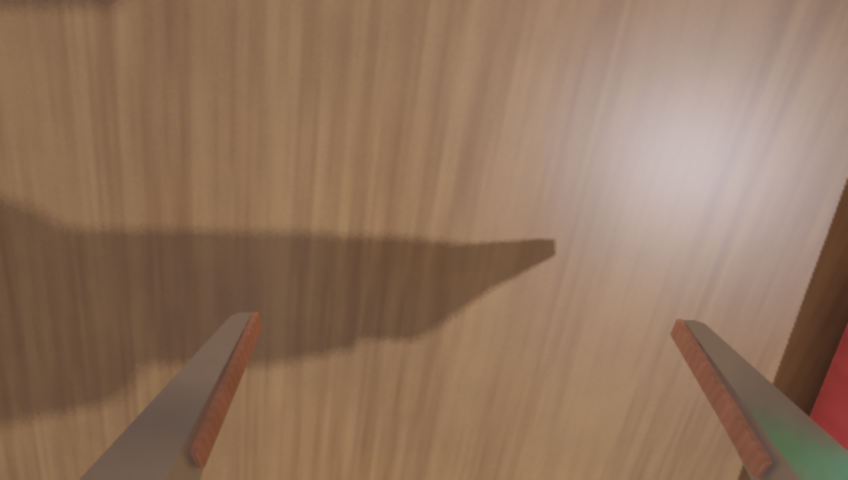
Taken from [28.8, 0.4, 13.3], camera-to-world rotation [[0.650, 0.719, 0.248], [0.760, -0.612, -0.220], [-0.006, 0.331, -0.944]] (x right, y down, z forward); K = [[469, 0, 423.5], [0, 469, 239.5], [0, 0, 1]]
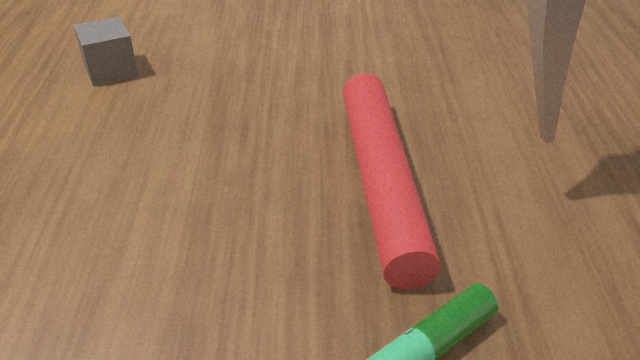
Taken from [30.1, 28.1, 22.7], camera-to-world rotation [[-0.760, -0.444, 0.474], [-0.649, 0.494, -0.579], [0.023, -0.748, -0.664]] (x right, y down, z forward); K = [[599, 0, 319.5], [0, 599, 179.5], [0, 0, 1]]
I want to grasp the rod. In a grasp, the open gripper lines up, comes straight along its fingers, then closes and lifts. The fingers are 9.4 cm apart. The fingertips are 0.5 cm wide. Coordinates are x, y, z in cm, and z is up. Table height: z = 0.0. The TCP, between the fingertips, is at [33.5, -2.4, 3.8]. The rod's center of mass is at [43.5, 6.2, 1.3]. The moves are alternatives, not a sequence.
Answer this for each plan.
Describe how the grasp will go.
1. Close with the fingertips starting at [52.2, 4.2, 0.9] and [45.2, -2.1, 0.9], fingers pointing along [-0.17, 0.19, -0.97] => It's held firmly, and lifts cleanly.
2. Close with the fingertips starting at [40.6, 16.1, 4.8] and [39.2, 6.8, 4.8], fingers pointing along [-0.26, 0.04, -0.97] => The fingers miss it, and close on air.
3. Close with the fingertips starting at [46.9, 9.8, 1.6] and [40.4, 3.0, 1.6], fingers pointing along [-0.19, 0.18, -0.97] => It's held firmly, and lifts cleanly.
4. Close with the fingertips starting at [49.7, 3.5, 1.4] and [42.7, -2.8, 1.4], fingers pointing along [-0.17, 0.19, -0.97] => It's held firmly, and lifts cleanly.
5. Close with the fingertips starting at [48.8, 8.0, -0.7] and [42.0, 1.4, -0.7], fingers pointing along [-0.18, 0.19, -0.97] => A finger hits the table on the way in.
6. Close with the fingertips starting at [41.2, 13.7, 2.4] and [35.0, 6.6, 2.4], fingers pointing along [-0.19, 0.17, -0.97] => It slips out as the fingers close.
